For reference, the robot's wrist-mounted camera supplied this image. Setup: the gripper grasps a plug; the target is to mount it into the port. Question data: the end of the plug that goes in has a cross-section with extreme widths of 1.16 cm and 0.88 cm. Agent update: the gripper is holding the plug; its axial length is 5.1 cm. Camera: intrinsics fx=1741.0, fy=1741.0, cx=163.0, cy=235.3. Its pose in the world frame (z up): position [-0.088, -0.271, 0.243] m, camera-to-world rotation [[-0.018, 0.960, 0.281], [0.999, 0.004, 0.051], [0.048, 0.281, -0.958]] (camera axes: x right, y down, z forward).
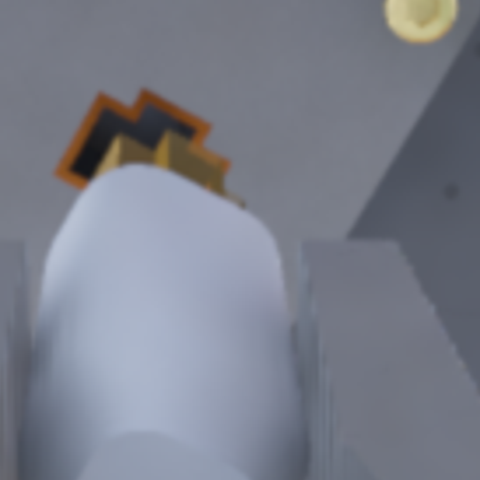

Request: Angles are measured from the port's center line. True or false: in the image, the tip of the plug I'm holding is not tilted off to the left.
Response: True
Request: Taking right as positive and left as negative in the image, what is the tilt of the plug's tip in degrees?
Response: 3°
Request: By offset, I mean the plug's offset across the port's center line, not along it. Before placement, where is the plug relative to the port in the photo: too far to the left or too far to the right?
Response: It's too far to the right.
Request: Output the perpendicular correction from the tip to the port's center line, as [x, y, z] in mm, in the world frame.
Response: [1.9, -1.0, 0.0]
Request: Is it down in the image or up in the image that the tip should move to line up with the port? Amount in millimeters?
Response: down, 1.9 mm
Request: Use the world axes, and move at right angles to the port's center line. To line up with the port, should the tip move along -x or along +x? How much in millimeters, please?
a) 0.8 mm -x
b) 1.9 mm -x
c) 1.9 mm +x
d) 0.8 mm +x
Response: c
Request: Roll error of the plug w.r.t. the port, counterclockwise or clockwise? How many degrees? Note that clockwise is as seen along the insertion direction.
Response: counterclockwise, 1°
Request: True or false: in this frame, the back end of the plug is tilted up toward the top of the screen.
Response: False
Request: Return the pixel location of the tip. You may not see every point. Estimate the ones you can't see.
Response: (162, 198)
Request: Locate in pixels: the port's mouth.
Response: (142, 168)
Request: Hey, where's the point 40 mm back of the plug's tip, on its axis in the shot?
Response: (162, 421)
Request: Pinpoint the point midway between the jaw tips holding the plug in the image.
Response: (163, 377)
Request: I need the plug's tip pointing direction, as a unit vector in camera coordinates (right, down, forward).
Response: [0.00, -0.36, 0.93]
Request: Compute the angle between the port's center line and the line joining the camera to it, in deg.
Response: 14°
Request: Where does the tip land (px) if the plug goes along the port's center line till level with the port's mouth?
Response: (153, 148)
